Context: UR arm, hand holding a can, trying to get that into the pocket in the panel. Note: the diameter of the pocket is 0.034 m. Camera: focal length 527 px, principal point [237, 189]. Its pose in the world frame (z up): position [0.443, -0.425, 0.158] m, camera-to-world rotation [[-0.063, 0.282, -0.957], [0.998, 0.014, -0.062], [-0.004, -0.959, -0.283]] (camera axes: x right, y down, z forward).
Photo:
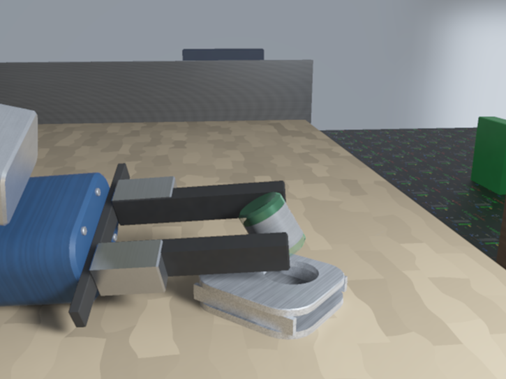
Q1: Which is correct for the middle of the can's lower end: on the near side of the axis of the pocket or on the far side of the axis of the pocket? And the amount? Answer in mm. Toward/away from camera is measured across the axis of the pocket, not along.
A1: far side, 0.3 mm
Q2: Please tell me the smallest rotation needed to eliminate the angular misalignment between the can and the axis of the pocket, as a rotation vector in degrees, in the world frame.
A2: [-30, 1, 0]
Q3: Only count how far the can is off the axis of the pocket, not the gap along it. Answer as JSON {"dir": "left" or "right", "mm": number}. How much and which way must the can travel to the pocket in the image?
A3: {"dir": "right", "mm": 3.2}
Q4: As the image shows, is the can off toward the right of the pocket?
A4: No
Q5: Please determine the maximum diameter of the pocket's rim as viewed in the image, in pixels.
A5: 56 px
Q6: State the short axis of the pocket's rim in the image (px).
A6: 24 px
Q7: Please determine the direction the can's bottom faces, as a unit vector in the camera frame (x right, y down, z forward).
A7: [0.51, 0.84, 0.20]
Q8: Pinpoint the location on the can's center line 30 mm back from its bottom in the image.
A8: [261, 209]
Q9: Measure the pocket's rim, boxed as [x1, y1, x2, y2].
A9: [263, 260, 318, 284]
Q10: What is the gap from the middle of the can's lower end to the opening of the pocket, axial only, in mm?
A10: 13.9 mm
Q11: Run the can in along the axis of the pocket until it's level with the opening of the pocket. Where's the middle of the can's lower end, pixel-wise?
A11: [285, 271]
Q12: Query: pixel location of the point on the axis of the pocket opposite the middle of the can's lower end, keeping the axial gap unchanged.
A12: [291, 250]
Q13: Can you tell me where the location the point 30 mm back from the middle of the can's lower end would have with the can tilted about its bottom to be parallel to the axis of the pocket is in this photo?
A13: [287, 203]
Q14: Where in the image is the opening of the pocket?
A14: [291, 271]
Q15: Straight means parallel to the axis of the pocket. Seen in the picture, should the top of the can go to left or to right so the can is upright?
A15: right
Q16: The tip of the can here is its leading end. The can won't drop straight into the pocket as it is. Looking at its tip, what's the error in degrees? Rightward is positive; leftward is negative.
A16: +30°
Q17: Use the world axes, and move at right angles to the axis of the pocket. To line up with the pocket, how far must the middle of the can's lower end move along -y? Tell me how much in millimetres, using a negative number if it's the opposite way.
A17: -3.1
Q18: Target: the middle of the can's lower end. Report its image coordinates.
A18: [286, 250]
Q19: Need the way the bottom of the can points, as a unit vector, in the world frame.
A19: [0.01, 0.51, -0.86]
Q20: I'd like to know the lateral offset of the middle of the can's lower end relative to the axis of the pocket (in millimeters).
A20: 3.2 mm
